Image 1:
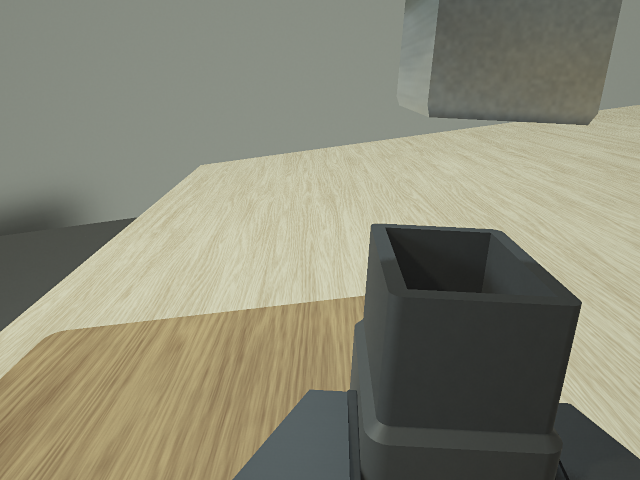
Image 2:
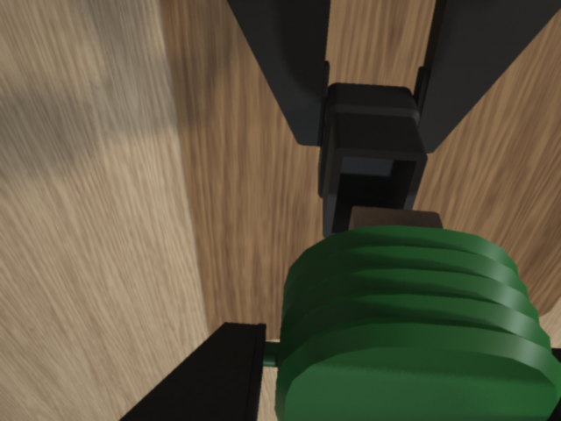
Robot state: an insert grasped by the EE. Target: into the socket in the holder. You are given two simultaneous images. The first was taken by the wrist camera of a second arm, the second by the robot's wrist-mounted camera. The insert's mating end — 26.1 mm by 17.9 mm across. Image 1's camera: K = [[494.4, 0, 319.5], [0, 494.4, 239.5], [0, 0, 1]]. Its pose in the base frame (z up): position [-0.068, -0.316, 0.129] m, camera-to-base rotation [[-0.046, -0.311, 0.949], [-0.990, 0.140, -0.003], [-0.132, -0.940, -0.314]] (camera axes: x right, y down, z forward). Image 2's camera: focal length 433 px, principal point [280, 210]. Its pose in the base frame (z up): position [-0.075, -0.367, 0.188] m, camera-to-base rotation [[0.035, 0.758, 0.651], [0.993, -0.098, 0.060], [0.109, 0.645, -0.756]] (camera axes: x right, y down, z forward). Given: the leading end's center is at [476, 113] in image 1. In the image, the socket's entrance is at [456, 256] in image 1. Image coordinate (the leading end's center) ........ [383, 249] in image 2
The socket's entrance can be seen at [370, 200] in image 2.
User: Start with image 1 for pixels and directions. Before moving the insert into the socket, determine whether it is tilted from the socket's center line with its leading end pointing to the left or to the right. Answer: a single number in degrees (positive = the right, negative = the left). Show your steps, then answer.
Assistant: Leading end at [476, 113]
10 mm back along its center line: [488, 30]
If it were straight, that would be at [487, 30]
The difference has a component of 0.2 px to the right
At about 8.38 px/mm, that's 0.2 / 8.38 = 0.0 mm
Its rear end leans asin(0.0 / 10) = 0° that way
Answer: 0
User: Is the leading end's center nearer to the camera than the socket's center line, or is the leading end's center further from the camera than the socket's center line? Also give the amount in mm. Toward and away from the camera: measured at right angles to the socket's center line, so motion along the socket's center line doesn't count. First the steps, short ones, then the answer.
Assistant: Image 1: leading end at [476, 113], socket at [456, 256]
Image 2: leading end at [383, 249], socket at [370, 200]
Let g be the gap along the axis, d the offset away from image 1's camera, and s the offset to the right in image 1
s ≈ 0.0 mm
In image 1 it looks 18.9 mm out along the axis: 0.95 g + 0.31 d = 18.9
In image 2 it looks 1.2 mm across the axis (right is positive): -0.52 d - 0.85 s = 1.2
Solving: g = 20.6 mm, d = -2.3 mm
Answer: 2.3 mm nearer
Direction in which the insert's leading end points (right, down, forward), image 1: [-0.05, 0.95, 0.31]
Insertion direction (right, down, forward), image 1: [-0.05, 0.95, 0.31]
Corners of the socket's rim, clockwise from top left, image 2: [342, 156], [417, 161], [394, 237], [331, 233]
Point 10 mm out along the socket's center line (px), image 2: [374, 225]
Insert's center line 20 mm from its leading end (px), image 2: [394, 323]
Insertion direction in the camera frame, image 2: [0.07, -0.65, 0.75]
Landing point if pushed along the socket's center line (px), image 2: [374, 193]
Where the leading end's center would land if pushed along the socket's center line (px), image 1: [455, 260]
